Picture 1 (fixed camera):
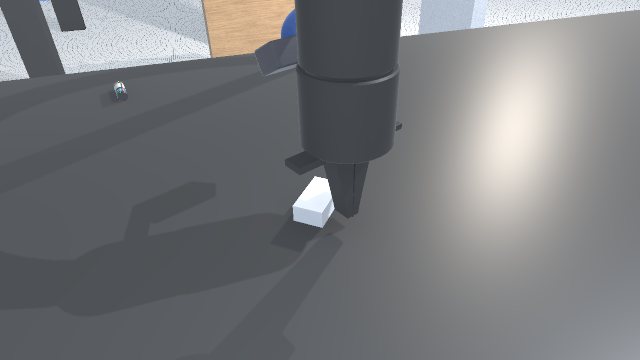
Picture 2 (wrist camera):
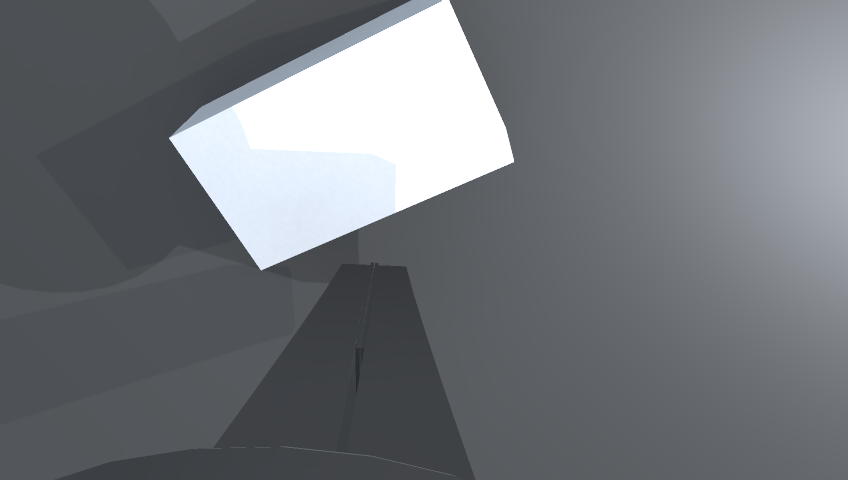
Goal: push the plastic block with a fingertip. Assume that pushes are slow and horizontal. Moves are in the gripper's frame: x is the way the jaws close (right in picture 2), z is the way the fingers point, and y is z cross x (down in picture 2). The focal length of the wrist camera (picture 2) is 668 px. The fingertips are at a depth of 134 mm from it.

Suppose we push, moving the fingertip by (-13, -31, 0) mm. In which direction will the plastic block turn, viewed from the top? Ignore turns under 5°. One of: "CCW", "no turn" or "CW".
CW

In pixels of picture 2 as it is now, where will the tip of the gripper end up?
(303, 152)

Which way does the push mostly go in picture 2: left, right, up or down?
up

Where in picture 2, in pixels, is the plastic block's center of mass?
(348, 132)

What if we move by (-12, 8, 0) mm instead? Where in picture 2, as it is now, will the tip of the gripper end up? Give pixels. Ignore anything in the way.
(314, 331)

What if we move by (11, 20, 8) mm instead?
(429, 355)
